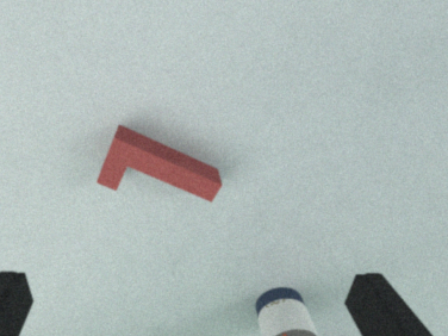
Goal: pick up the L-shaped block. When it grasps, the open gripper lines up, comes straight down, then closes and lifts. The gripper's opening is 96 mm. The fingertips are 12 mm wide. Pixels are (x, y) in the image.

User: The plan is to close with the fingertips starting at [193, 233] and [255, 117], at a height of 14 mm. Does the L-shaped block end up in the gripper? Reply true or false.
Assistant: true
